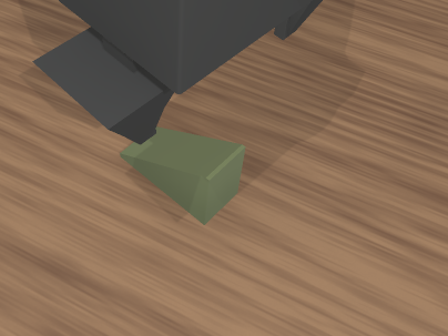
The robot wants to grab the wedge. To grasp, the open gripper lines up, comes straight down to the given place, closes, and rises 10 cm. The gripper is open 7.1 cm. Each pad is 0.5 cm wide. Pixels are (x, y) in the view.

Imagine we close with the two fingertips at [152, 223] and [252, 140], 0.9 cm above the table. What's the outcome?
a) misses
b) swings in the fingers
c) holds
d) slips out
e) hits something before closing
c
